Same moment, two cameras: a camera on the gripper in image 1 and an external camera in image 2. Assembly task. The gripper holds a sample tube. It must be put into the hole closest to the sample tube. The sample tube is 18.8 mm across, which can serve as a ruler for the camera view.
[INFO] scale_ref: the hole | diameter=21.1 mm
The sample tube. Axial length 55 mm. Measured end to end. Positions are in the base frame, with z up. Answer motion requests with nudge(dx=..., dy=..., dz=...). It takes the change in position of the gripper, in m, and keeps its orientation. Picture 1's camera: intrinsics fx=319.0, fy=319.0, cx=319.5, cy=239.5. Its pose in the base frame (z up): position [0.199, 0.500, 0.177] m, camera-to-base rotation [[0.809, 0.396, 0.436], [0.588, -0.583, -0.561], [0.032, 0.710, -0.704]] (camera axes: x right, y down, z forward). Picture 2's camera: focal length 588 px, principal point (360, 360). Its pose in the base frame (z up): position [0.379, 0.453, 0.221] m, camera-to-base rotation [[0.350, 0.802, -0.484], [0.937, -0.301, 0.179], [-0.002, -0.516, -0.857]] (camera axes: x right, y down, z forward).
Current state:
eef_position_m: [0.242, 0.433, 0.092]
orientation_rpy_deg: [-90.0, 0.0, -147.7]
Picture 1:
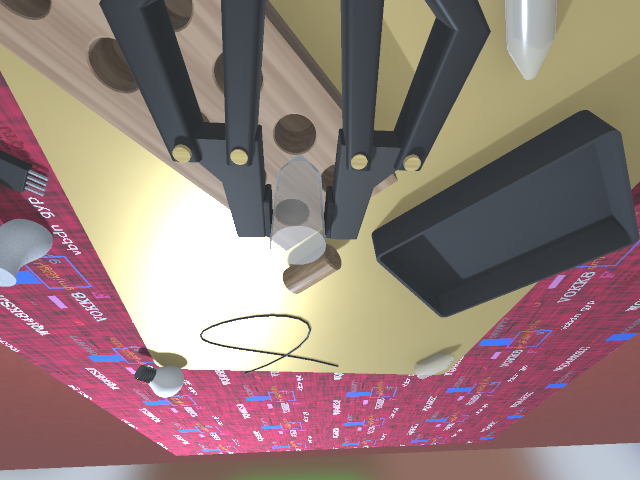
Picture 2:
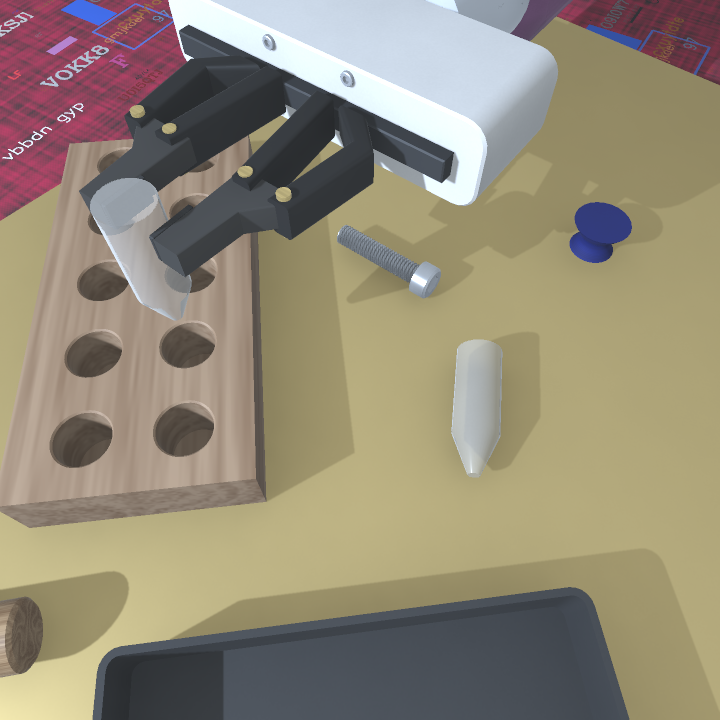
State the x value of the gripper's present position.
0.242 m

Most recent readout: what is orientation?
[-90.0, 0.0, -147.7]

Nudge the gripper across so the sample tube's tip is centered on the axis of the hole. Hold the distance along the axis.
nudge(dx=-0.002, dy=-0.001, dz=0.000)

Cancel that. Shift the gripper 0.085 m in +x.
nudge(dx=0.085, dy=0.000, dz=0.000)
